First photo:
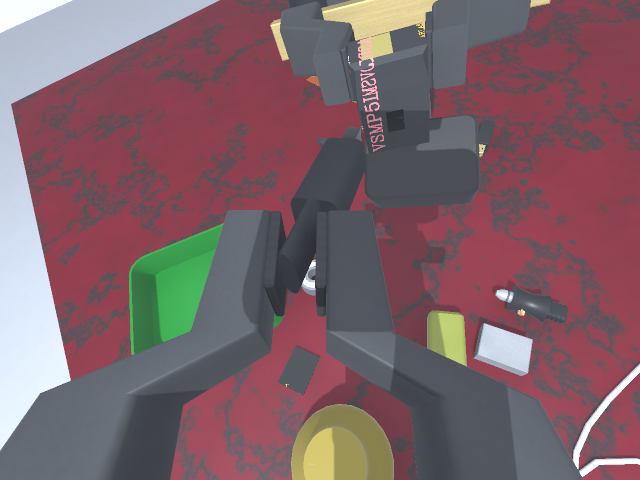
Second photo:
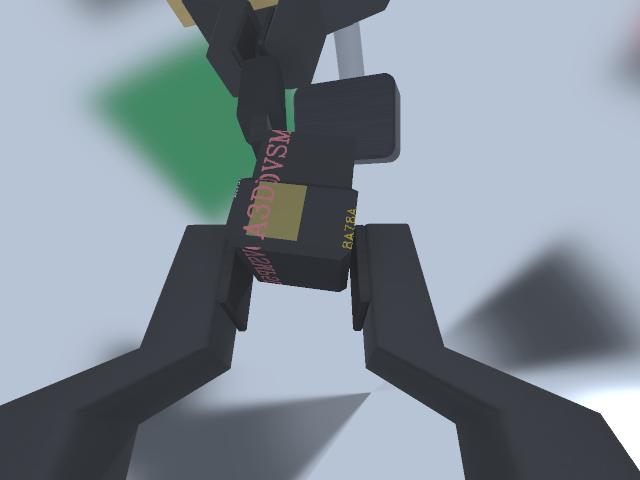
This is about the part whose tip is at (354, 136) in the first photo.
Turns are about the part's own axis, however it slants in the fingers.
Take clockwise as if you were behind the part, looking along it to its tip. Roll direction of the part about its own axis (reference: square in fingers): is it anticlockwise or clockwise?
anticlockwise

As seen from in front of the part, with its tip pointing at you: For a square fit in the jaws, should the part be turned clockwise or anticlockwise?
anticlockwise

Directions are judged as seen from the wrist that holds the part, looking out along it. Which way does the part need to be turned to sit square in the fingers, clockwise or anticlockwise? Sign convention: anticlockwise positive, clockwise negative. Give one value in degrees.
-7

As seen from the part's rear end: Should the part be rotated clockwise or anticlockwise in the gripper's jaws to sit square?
clockwise
